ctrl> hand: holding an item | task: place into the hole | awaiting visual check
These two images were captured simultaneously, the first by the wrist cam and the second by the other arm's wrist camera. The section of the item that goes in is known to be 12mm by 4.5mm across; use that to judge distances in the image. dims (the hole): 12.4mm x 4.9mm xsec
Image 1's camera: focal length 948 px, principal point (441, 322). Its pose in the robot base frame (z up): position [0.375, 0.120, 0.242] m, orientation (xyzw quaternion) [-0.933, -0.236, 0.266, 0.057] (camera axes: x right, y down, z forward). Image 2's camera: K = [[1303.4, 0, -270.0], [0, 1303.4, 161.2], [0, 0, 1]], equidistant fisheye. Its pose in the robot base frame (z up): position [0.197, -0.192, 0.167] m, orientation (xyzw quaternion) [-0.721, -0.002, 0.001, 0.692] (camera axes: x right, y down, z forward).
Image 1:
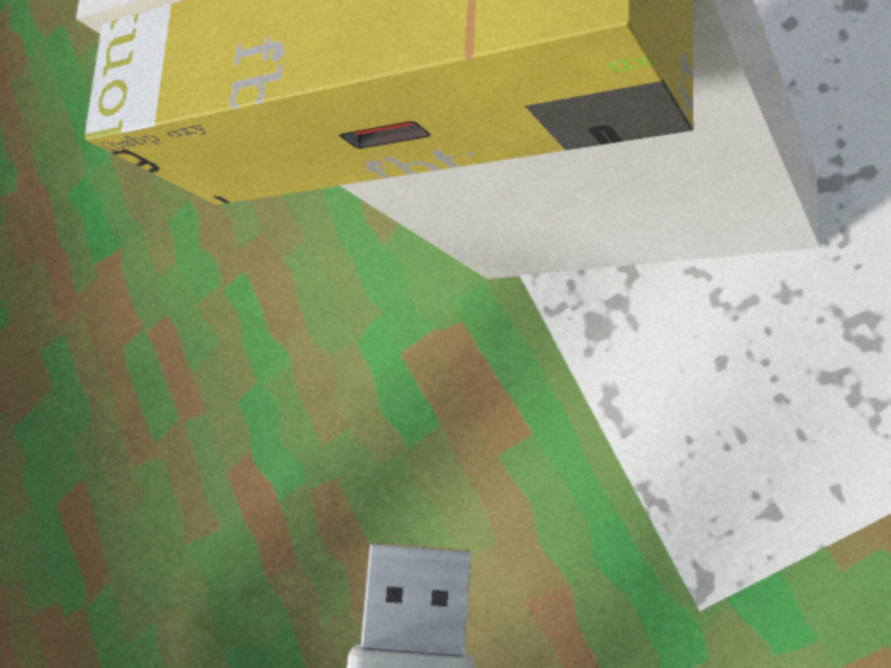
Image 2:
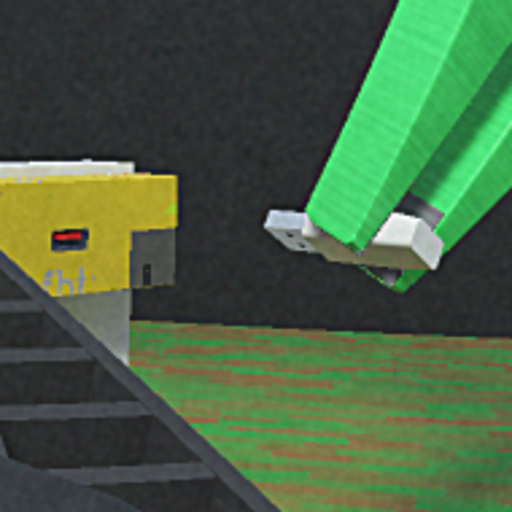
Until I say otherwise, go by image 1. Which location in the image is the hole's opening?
(384, 135)

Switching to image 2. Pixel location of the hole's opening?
(70, 240)

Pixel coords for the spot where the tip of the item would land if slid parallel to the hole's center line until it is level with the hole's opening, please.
(107, 213)

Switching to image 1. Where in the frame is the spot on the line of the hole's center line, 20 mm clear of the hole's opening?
(374, 265)

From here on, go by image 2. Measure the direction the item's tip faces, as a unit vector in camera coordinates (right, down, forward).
[-0.46, -0.04, 0.89]

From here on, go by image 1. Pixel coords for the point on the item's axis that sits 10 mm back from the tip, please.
(414, 633)

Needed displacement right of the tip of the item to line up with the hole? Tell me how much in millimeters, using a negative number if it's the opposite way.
-8.5

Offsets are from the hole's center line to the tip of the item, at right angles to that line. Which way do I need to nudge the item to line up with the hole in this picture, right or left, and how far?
Left, 8.5 mm

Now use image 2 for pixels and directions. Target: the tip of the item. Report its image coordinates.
(280, 229)

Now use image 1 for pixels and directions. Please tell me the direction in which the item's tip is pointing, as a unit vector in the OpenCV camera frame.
[0.08, -0.97, 0.22]

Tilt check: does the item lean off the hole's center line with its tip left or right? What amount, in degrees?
Right, 1°

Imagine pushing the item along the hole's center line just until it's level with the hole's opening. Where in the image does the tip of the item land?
(447, 100)

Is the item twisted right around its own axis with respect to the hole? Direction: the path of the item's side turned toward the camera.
Yes

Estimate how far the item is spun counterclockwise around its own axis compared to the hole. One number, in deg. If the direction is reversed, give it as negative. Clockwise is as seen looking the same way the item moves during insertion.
-30

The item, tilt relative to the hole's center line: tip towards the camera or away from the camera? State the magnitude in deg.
Towards, 1°

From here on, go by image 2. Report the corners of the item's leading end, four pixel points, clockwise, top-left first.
(269, 209), (296, 232), (289, 249), (263, 227)

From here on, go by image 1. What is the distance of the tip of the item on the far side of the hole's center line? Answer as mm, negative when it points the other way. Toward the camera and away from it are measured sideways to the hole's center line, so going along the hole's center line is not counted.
-12.6

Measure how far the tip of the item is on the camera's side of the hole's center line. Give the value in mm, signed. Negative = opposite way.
12.6

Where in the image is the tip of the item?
(420, 546)

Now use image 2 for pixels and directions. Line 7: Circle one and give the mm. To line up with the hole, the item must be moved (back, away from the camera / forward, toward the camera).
Forward, toward the camera, 12.9 mm
